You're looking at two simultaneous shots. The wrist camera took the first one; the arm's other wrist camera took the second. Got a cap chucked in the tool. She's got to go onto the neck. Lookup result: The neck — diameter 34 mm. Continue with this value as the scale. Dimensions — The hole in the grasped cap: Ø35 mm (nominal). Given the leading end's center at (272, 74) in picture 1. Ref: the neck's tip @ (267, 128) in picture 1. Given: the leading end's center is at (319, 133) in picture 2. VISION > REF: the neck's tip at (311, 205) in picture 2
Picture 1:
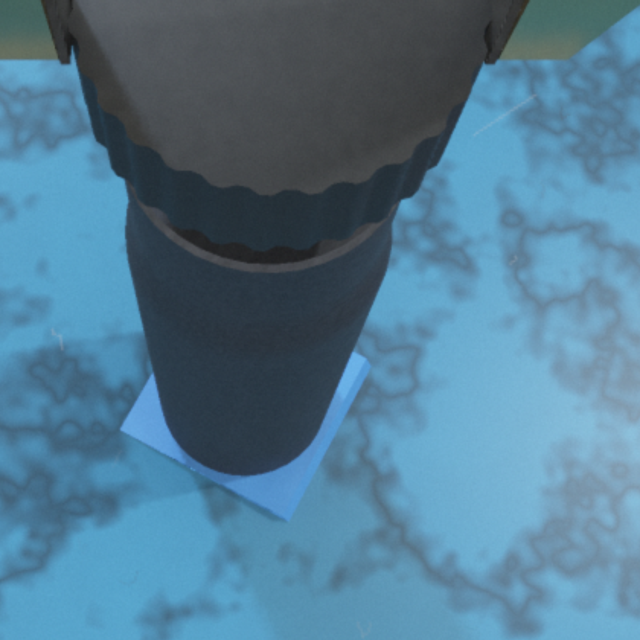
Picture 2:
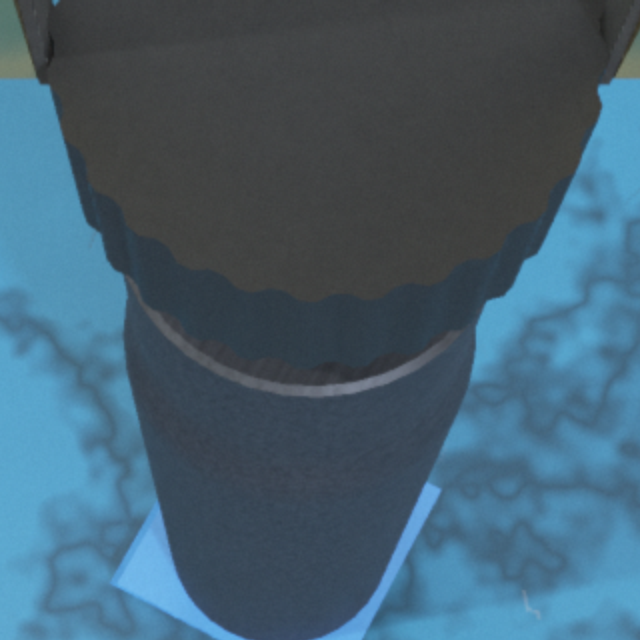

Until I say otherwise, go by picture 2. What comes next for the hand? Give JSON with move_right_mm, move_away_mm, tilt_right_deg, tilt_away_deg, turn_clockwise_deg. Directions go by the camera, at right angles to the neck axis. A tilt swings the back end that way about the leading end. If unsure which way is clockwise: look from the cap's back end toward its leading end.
{"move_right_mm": 0.0, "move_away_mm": -0.2, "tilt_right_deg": 0, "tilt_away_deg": 0, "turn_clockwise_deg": 0}
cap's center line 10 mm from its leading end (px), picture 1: (278, 11)
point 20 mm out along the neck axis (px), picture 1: (277, 17)
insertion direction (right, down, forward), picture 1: [0.00, 0.19, 0.98]
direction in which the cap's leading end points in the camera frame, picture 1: [-0.01, 0.19, 0.98]
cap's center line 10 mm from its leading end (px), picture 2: (325, 55)
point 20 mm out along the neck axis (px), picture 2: (324, 66)
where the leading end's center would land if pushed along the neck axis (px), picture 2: (312, 203)
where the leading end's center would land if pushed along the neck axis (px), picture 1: (267, 129)
